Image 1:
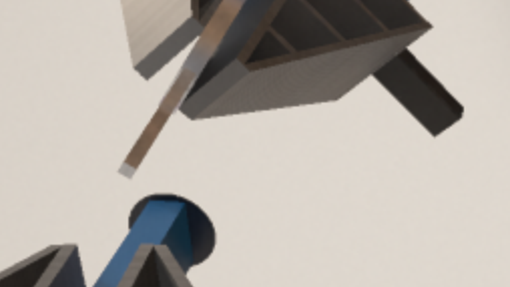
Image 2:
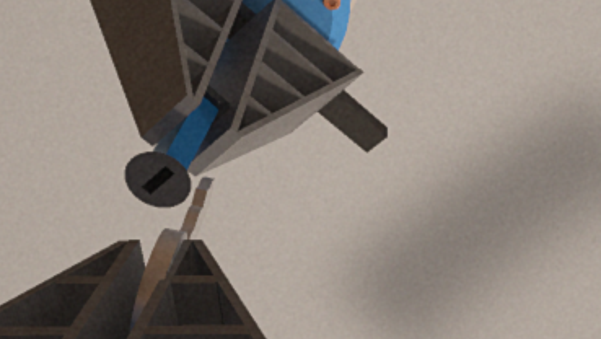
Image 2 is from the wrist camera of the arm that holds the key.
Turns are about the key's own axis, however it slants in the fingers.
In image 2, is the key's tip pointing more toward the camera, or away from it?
Away

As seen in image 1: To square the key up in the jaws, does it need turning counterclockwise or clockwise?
Clockwise

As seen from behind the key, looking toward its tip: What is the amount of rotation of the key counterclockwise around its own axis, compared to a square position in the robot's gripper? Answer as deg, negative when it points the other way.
-14.5

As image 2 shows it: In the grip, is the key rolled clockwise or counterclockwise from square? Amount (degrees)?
Clockwise, 14.5 deg
